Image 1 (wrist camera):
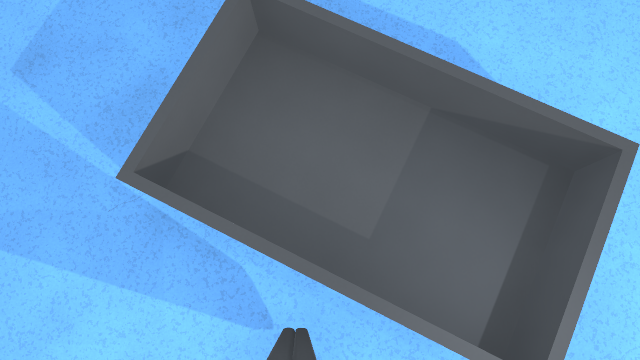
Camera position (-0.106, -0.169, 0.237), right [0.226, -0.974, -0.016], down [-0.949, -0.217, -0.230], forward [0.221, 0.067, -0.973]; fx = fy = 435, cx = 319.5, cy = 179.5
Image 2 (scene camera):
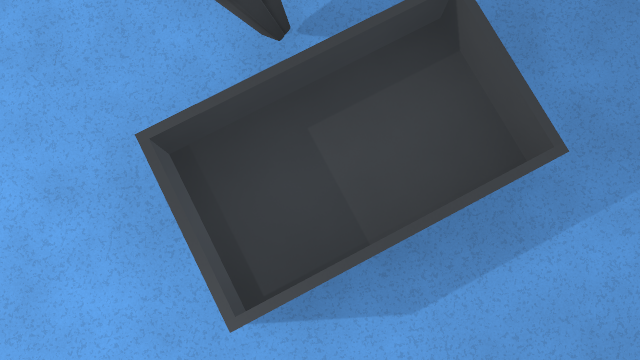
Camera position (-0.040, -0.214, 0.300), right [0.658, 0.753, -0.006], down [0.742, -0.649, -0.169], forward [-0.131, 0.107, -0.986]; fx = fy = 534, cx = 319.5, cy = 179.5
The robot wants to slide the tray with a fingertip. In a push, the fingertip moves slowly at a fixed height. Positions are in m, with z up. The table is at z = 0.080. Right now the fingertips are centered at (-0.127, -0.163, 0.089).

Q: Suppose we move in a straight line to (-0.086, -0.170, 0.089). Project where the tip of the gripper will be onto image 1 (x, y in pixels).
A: (345, 223)

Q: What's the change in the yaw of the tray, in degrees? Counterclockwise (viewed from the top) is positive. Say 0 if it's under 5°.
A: 0
